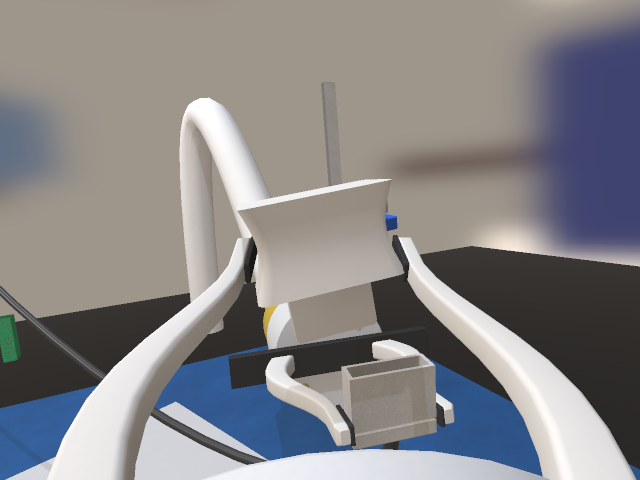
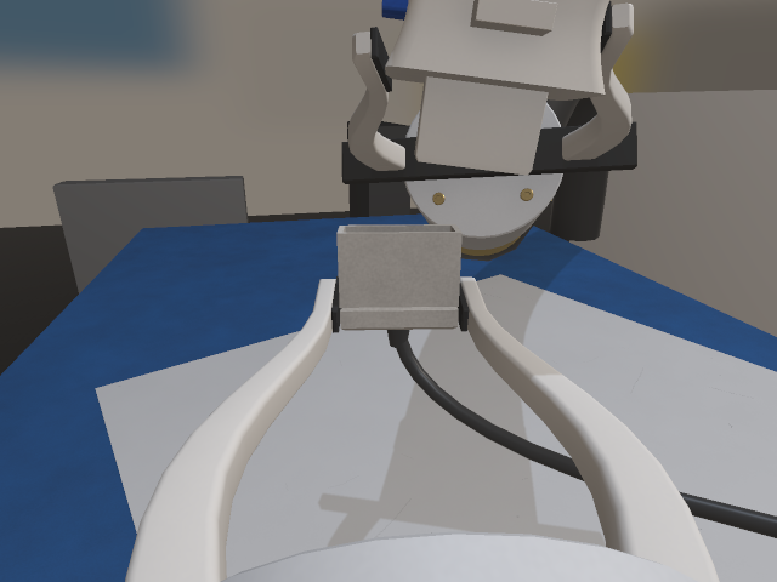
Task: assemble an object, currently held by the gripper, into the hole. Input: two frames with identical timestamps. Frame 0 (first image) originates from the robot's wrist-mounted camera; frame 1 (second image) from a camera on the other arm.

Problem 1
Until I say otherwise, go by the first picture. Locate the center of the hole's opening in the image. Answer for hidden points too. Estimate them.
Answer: (387, 366)
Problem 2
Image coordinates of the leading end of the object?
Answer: (335, 330)
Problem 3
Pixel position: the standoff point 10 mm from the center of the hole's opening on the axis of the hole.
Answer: (386, 337)
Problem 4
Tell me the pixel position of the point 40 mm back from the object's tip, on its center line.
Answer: (312, 209)
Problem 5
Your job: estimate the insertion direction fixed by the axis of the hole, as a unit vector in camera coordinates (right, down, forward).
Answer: [0.07, 0.99, 0.15]
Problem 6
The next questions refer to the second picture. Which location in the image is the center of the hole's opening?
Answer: (398, 228)
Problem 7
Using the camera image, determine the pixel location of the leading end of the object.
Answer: (470, 167)
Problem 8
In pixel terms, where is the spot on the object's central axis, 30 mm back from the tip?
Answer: (495, 24)
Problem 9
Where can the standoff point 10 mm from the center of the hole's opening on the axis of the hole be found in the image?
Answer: (398, 187)
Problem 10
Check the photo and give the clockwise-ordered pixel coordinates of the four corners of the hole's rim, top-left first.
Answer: (344, 226), (451, 225), (455, 231), (342, 232)
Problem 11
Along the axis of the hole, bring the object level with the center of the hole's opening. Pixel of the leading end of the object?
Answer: (467, 229)
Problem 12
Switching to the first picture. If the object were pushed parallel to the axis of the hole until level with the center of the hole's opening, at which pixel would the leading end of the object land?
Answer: (338, 372)
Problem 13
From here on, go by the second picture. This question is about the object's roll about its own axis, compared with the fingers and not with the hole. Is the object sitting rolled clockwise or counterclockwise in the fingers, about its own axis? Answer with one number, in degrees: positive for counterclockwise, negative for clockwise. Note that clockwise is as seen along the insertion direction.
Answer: 10
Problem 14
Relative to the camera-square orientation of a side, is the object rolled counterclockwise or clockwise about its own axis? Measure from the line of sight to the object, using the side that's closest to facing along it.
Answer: Counterclockwise
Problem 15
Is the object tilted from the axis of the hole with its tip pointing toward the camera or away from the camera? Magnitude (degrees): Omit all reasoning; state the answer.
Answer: Toward, 1°
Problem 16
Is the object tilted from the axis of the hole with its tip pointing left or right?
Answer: Left
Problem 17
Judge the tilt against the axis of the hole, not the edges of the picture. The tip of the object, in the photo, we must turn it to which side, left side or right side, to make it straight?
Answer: right
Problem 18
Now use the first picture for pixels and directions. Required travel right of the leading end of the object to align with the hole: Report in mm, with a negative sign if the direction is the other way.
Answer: 16
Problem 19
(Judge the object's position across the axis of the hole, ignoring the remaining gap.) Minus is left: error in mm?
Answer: -16 mm
